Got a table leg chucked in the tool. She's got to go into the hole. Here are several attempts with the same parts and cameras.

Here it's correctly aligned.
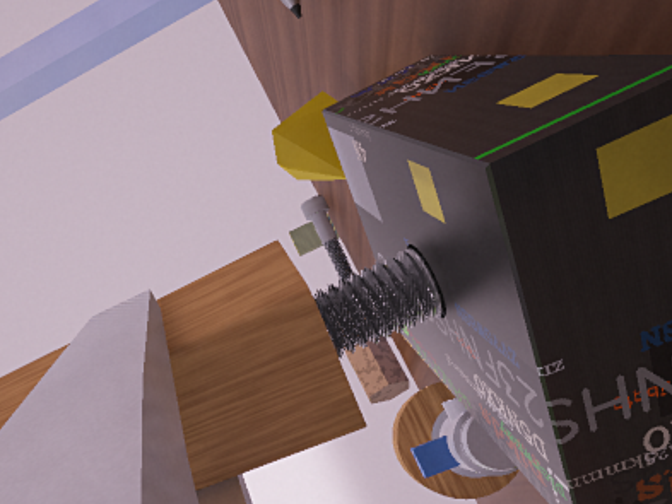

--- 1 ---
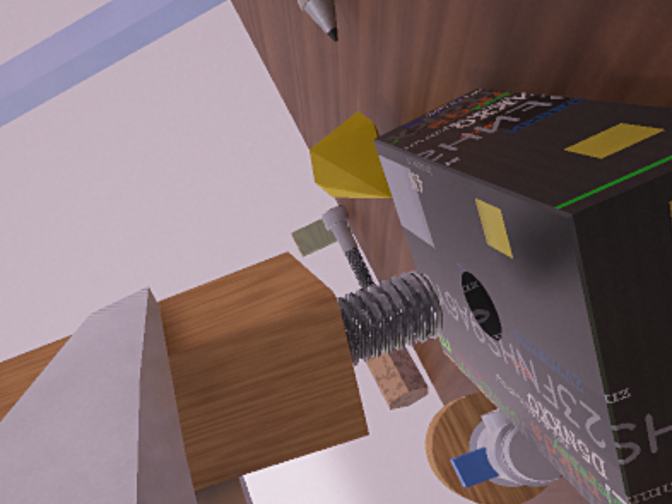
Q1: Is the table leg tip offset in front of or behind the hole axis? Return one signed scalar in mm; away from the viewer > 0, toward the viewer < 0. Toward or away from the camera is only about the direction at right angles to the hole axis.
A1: -2.0
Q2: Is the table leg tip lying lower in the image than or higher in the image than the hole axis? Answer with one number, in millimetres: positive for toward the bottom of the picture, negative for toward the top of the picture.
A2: -5.3
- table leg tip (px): (425, 303)
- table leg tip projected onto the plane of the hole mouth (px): (472, 282)

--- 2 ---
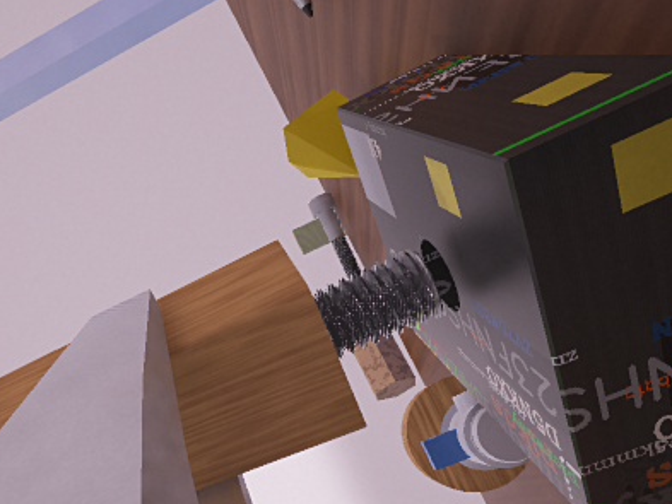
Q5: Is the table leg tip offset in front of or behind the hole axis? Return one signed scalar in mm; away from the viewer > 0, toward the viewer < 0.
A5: -3.6
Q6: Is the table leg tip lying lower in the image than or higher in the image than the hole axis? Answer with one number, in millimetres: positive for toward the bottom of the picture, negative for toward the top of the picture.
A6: 0.0
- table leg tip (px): (425, 281)
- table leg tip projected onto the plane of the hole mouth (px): (443, 273)

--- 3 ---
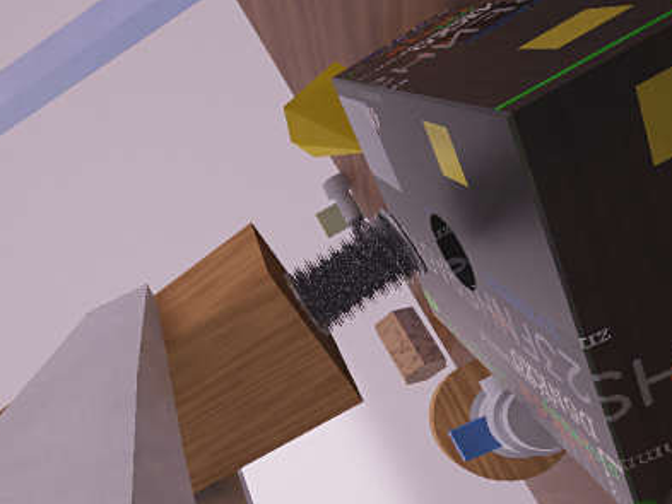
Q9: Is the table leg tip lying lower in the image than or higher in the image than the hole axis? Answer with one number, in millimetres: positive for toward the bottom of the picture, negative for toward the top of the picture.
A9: -6.1
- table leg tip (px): (405, 240)
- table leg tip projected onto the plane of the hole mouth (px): (436, 224)

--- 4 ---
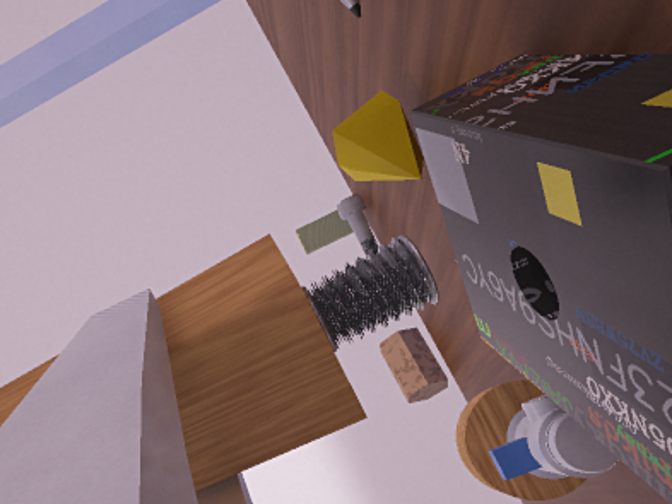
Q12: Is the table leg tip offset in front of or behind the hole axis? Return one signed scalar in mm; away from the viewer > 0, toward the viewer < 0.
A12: -5.4
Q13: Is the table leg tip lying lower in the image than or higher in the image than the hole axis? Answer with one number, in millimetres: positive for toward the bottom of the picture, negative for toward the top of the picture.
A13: -12.2
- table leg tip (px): (420, 267)
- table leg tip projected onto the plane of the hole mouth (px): (515, 224)
